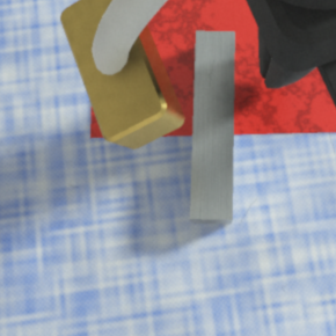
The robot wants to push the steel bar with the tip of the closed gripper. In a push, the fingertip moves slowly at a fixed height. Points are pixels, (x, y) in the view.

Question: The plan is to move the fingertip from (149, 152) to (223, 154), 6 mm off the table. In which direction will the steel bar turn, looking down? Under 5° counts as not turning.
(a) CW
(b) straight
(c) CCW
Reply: c
